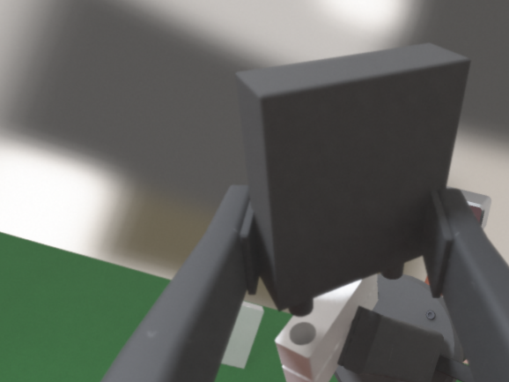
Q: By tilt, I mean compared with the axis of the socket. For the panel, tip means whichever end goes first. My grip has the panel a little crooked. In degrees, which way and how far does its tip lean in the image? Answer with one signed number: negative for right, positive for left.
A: 6°

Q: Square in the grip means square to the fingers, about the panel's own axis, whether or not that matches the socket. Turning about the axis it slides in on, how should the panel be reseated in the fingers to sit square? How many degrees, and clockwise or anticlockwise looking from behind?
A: 29 degrees clockwise

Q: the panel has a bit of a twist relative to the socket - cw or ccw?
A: cw

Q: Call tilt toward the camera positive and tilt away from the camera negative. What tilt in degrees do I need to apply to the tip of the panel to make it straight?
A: -2°

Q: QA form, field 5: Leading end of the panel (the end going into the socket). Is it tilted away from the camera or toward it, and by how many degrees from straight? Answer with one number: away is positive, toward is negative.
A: -2°

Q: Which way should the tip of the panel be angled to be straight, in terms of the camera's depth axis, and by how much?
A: Away from the camera, 2°

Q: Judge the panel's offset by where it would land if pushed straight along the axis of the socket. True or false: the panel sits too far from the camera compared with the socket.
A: False

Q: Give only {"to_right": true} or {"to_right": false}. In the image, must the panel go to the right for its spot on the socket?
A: {"to_right": false}
